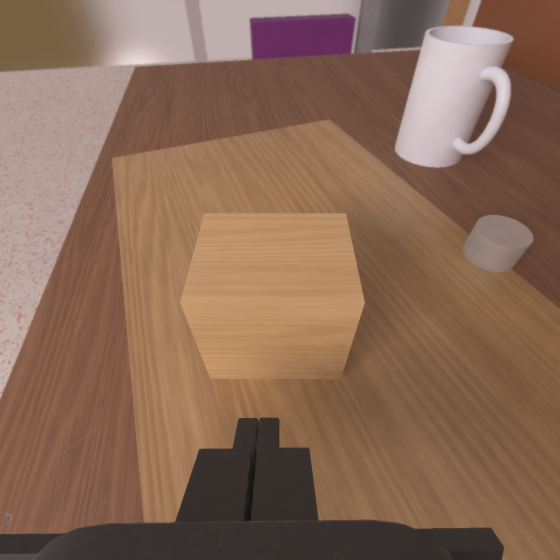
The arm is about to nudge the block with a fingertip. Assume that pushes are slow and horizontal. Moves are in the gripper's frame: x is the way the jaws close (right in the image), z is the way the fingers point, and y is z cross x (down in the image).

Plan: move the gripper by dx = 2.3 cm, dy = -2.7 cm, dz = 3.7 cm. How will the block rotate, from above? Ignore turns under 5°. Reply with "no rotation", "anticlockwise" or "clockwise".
anticlockwise

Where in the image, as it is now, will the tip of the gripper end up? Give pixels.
[304, 338]

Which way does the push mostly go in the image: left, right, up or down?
up

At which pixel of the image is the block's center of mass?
[275, 299]
